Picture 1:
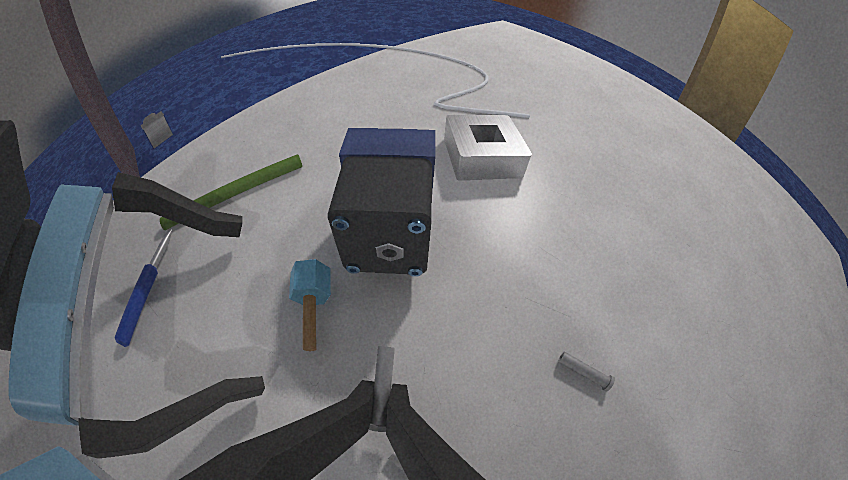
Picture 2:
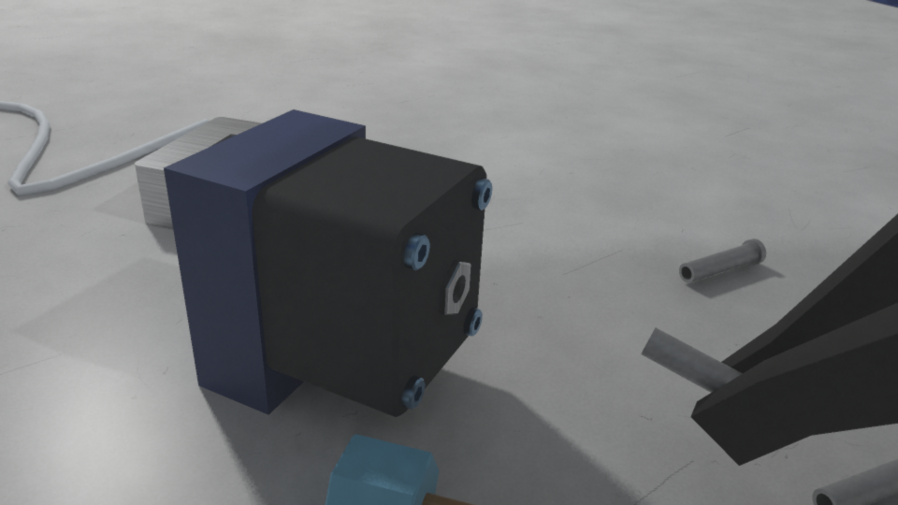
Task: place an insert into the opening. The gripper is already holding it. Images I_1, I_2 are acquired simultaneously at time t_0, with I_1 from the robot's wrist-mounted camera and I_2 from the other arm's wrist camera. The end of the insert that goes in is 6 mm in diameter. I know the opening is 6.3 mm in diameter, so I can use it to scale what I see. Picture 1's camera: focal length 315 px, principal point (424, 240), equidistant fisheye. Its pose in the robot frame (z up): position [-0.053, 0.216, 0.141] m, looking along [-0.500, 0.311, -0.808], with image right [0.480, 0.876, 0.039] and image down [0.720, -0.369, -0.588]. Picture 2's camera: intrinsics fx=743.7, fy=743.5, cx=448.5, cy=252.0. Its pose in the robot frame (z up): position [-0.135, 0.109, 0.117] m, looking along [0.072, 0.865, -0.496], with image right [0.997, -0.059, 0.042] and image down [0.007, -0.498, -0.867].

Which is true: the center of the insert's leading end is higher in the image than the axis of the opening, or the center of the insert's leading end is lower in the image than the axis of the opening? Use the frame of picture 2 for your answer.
higher
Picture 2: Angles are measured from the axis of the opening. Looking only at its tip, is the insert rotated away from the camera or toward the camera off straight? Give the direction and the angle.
Toward the camera, 5°
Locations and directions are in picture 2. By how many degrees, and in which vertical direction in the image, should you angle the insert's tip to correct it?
12° down
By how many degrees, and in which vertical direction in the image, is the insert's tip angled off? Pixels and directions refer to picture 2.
12° up
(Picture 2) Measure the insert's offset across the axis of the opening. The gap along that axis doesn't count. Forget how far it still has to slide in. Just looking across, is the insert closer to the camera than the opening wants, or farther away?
farther away
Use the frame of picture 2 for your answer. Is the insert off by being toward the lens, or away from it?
Away from the lens, 1.6 mm.
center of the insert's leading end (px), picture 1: (386, 347)
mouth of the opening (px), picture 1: (389, 253)
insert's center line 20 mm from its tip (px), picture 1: (381, 401)
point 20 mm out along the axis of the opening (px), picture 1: (385, 296)
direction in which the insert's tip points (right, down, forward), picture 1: [0.08, -0.92, 0.39]
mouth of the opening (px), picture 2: (459, 289)
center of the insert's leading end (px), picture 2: (648, 340)
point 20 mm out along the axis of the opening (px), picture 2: (547, 316)
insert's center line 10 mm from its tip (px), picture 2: (695, 366)
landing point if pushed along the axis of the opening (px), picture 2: (463, 284)
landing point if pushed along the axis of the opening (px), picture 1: (394, 253)
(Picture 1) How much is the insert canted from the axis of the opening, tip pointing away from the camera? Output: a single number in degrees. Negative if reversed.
-13
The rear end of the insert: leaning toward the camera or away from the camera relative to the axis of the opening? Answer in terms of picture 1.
away
